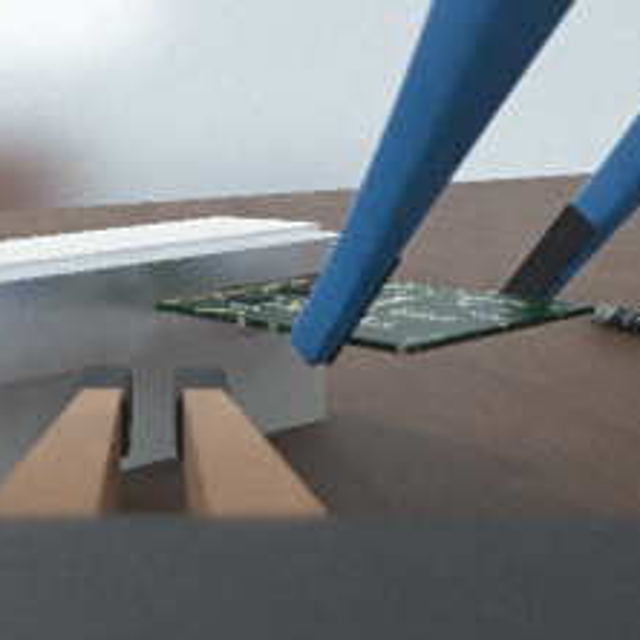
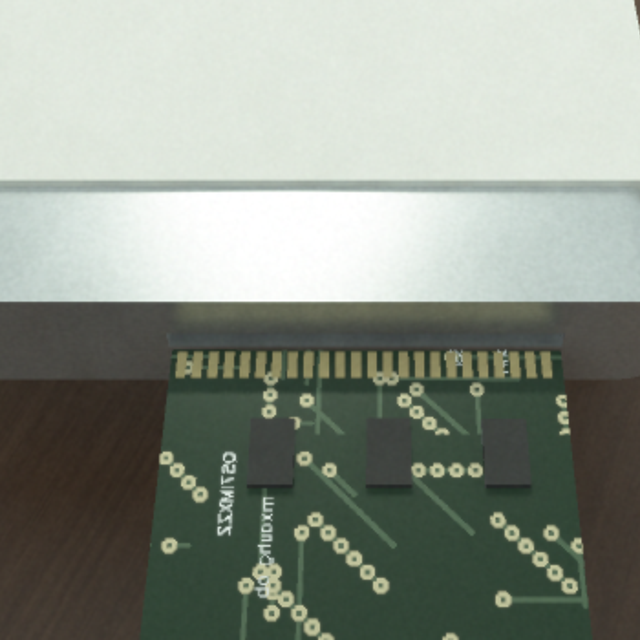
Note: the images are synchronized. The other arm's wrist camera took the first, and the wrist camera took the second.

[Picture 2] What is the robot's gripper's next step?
It's lined up and straight, so slide it straight in.
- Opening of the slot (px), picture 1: (242, 291)
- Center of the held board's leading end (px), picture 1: (248, 291)
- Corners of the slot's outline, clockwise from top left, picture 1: (147, 299), (326, 271), (327, 284), (148, 314)
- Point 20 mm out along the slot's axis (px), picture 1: (303, 300)
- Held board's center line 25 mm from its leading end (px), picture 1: (326, 302)
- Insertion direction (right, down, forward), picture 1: [-0.57, -0.10, 0.82]
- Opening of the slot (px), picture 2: (365, 340)
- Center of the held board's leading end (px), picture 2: (366, 352)
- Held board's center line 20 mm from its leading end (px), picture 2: (366, 503)
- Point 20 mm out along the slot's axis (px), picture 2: (365, 489)
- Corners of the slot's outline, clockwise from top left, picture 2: (166, 334), (564, 334), (562, 346), (169, 346)
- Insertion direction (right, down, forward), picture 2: [0.00, -0.76, 0.65]
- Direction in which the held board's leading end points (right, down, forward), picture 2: [0.00, -0.76, 0.65]
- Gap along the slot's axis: 2 mm
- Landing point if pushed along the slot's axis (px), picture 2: (366, 339)
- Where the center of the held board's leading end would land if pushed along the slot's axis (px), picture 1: (242, 290)
